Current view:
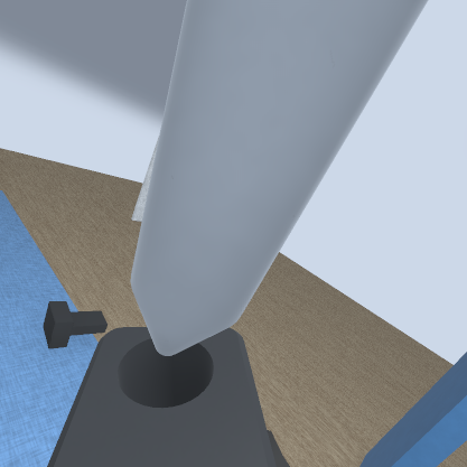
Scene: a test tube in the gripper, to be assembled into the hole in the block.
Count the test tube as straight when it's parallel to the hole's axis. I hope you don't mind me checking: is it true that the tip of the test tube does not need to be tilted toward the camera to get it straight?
No
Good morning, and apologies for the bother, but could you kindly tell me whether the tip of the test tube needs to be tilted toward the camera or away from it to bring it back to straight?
Toward
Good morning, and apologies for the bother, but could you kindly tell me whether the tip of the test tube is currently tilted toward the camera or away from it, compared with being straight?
Away
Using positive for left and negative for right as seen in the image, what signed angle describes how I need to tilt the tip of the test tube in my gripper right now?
-14°
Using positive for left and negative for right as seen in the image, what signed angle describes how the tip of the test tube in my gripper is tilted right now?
14°
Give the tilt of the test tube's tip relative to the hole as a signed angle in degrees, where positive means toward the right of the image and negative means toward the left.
-14°
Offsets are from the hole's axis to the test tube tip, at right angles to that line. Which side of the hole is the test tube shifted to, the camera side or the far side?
The camera side, 3 mm.
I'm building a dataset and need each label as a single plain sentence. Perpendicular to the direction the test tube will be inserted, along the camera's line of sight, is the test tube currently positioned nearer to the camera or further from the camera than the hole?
It is positioned nearer to the camera.
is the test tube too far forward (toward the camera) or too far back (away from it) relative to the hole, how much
too far forward, 3 mm
